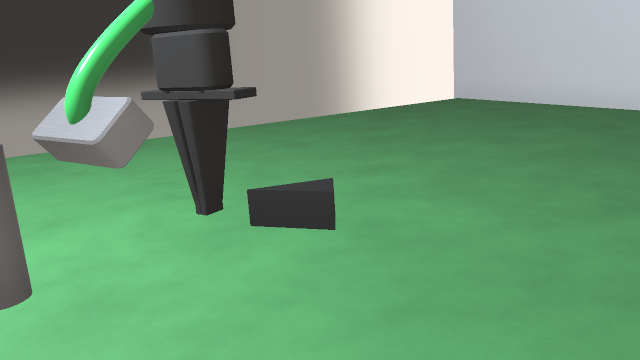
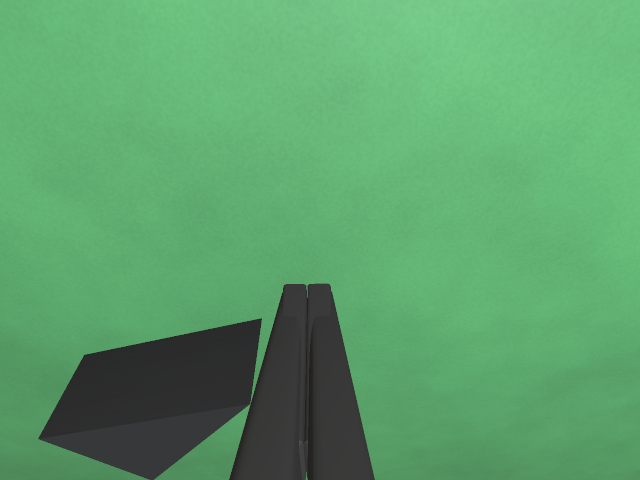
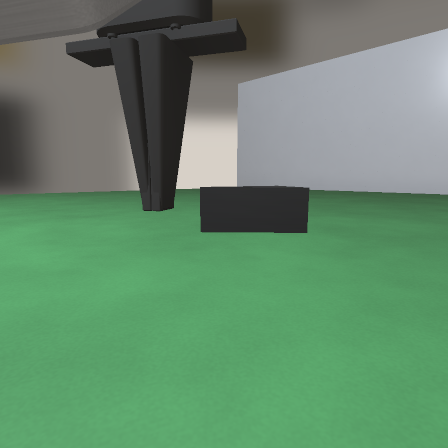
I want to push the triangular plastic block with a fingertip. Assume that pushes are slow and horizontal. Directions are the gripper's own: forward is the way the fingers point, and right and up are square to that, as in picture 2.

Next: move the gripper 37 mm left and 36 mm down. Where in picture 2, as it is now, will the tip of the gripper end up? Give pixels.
(190, 387)

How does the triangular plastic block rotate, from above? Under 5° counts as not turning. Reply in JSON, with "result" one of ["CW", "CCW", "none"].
{"result": "CW"}
